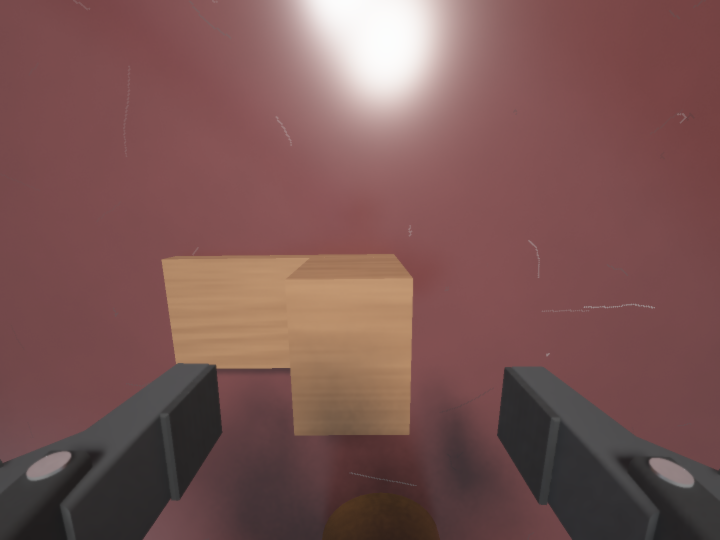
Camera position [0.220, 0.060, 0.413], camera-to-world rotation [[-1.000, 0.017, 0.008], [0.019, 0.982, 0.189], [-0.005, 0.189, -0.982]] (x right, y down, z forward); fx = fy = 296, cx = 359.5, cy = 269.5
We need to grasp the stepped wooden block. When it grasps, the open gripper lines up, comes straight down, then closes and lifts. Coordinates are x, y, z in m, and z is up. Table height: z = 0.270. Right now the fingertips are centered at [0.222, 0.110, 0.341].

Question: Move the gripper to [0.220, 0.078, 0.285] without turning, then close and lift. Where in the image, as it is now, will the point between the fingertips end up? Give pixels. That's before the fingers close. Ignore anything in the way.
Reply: [362, 255]

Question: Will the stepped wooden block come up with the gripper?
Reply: Yes.

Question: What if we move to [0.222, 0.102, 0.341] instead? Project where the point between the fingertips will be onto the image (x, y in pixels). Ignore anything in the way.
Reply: [358, 372]

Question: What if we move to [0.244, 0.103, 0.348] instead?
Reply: [268, 392]

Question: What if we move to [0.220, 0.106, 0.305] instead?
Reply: [365, 333]

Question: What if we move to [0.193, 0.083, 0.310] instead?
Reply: [439, 276]

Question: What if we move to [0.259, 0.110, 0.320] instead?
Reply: [251, 363]

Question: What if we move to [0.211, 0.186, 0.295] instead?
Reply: [385, 483]

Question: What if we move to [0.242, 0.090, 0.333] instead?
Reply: [288, 321]
